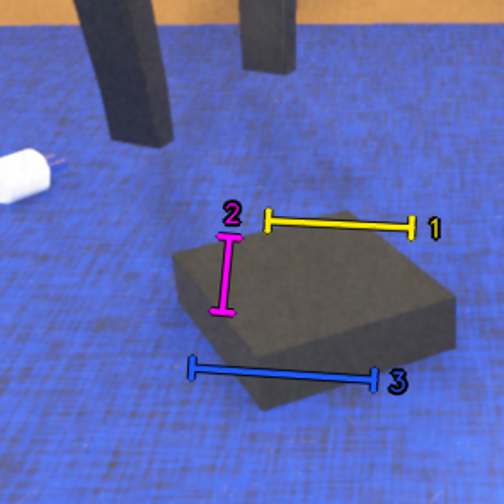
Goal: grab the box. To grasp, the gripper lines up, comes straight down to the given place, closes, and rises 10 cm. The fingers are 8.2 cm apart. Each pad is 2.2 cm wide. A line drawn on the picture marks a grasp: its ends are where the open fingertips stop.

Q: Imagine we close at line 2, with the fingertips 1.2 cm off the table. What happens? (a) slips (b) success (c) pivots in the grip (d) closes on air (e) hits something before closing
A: e
